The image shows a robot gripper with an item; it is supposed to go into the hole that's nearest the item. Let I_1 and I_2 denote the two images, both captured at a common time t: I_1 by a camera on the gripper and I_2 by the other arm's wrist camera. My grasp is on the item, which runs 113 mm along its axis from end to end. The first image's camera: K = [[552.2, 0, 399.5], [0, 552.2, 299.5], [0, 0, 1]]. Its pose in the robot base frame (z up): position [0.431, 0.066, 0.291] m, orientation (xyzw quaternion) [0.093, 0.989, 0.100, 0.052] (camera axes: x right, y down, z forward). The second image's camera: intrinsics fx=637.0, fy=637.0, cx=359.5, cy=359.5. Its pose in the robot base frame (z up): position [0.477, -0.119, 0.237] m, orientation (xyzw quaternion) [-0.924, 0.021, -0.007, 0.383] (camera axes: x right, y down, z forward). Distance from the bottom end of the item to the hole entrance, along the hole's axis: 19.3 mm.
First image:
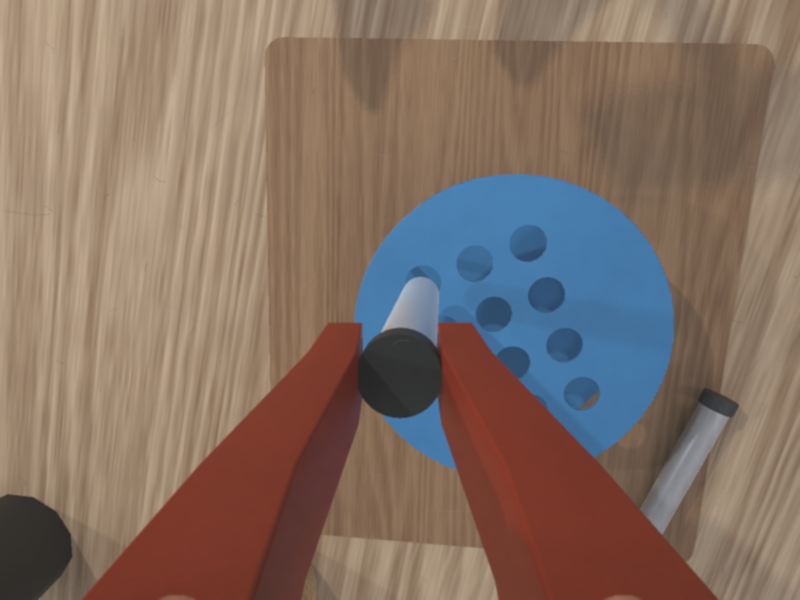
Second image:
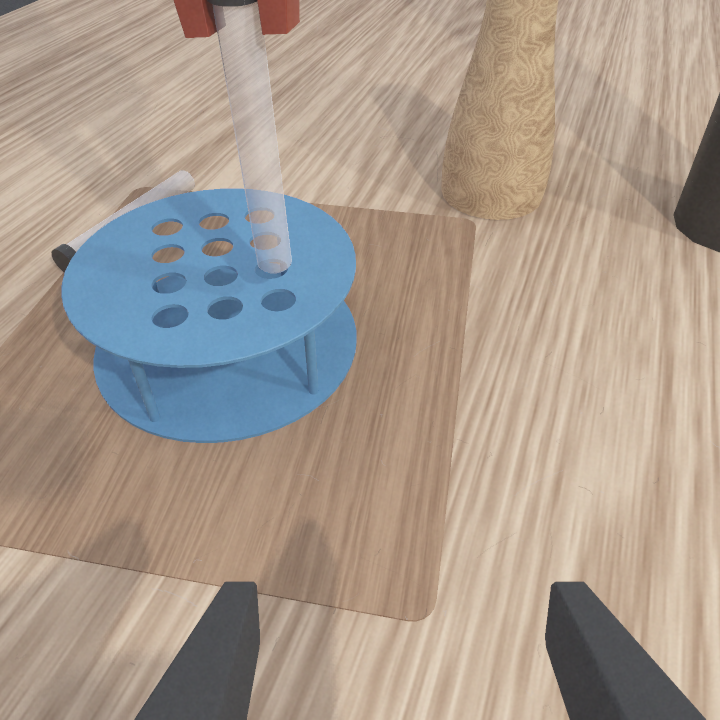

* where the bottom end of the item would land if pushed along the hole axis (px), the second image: x=279, y=298
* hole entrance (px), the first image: x=423, y=283
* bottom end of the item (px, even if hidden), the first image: x=420, y=294
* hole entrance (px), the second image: x=278, y=299
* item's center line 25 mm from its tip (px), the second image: x=267, y=215
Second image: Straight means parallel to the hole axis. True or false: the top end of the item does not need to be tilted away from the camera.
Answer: False
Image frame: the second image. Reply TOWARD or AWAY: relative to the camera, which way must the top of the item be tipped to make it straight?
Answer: AWAY
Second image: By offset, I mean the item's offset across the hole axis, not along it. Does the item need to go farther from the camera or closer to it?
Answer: Closer to the camera, by 1.2 mm.
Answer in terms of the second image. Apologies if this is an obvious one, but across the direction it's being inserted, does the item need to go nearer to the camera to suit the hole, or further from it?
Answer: nearer
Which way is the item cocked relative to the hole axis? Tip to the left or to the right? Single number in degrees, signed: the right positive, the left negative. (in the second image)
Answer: 1.3
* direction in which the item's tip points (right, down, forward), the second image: [0.02, 0.67, 0.74]
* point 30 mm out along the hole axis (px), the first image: x=419, y=297
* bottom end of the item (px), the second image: x=274, y=263
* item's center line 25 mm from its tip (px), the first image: x=418, y=305
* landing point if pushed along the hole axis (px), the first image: x=422, y=286
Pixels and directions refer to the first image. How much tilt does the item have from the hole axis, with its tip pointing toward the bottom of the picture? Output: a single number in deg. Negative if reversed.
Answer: 2.9
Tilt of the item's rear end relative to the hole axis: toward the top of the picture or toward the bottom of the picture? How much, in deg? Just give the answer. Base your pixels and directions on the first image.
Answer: 2.9 degrees up
